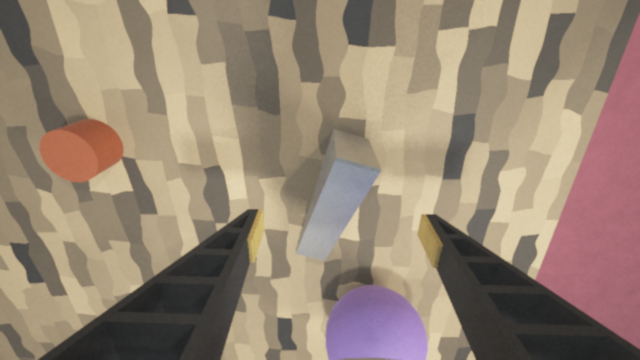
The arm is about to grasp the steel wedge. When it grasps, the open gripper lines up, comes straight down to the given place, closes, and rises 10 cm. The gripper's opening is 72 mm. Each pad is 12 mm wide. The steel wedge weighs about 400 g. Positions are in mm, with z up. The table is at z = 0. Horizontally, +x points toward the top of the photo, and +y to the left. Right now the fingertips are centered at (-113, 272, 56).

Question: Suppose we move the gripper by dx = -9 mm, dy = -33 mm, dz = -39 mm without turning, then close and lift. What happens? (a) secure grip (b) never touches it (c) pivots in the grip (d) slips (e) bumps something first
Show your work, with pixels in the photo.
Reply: Open fingertips: (332, 196) and (454, 200)
Their height above the table: 17 mm
Way in: a finger hits the steel wedge at (332, 201).
Answer: e
